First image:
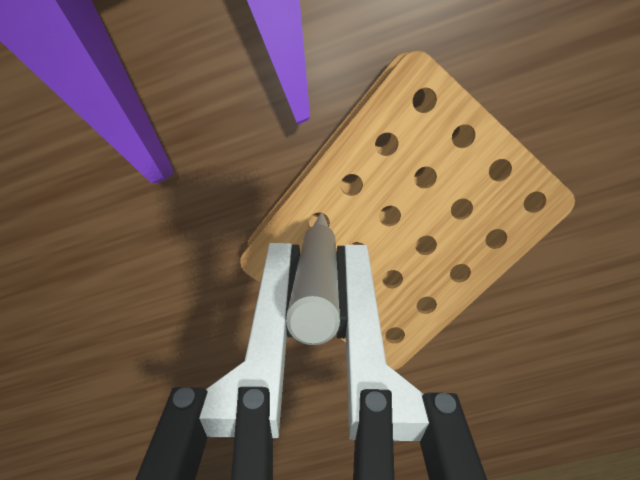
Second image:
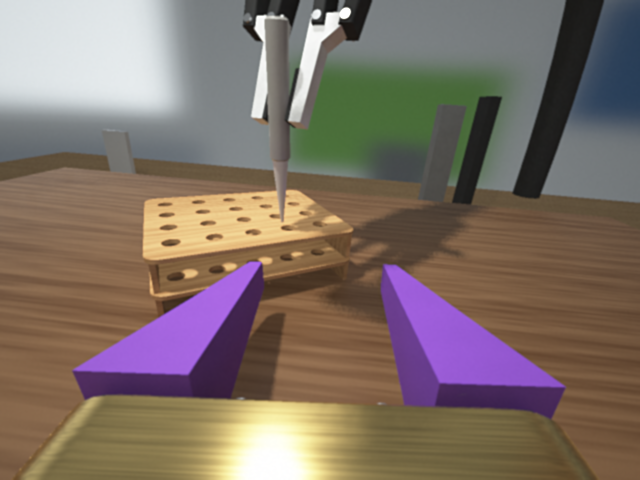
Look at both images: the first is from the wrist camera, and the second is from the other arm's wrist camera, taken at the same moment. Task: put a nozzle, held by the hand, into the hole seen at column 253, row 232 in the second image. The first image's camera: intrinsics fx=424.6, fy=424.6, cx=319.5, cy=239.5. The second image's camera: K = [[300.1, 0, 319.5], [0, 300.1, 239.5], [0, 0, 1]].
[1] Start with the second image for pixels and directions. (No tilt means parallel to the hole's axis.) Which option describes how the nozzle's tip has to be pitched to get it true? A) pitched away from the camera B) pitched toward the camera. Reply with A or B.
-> B

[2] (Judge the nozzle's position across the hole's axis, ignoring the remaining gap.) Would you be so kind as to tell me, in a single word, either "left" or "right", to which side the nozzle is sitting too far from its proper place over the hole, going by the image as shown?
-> right

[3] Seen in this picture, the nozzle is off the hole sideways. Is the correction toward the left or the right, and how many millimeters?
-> Toward the left, 18.1 mm

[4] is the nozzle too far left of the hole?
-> no

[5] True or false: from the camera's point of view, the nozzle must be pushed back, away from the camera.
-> False

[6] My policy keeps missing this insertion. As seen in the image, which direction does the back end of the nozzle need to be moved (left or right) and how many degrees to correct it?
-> Right, 2.7 degrees
